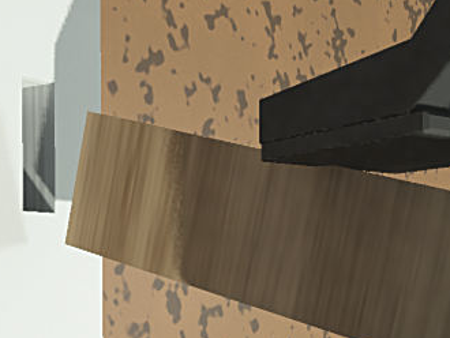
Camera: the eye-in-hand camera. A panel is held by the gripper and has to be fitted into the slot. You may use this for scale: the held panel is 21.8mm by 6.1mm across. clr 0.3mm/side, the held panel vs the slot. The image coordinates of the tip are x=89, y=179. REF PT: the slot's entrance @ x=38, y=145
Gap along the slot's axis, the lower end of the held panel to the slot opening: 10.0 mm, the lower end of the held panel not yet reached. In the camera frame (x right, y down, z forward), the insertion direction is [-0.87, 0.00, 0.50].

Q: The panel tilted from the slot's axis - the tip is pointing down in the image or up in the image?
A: up

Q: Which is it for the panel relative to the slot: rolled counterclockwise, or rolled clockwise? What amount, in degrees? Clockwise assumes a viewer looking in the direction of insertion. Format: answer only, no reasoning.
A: clockwise, 1 deg

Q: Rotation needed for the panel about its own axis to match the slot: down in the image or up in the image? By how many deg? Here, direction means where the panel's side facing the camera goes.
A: down, 1 deg

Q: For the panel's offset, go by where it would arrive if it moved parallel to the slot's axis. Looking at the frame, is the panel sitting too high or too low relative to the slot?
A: Too low
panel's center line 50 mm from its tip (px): x=344, y=249
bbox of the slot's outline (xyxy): [21, 75, 55, 213]
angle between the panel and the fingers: 25 deg
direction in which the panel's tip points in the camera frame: [-0.84, -0.24, 0.48]
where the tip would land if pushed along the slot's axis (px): x=47, y=182
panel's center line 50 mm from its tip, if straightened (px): x=352, y=160
